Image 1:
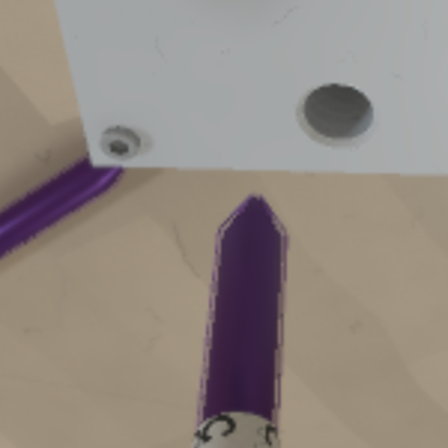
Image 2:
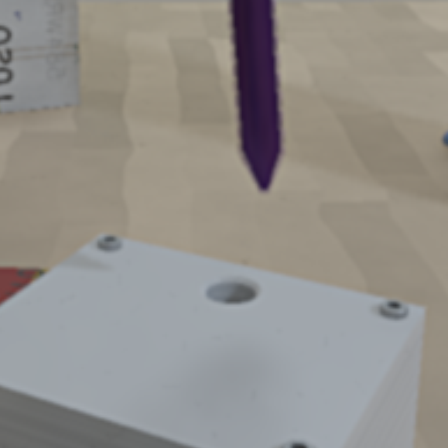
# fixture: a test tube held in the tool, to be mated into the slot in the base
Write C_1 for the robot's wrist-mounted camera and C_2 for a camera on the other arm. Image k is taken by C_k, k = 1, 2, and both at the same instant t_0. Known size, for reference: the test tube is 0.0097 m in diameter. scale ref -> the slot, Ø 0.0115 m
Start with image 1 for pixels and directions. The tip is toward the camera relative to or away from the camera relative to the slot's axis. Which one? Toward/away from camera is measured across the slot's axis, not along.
Toward
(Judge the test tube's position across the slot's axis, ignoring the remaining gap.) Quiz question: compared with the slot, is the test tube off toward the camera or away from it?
Toward it
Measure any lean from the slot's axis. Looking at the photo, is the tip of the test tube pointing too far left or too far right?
It's pointing too far left.
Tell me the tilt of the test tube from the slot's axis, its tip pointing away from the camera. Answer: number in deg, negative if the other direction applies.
+2
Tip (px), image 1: [255, 199]
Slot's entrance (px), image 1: [338, 116]
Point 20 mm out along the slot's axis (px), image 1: [325, 192]
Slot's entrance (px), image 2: [230, 289]
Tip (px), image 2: [264, 191]
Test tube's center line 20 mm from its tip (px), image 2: [258, 99]
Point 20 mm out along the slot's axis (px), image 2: [232, 207]
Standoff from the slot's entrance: 26.9 mm
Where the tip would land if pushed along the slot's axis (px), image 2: [260, 306]
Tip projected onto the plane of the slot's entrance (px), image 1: [280, 93]
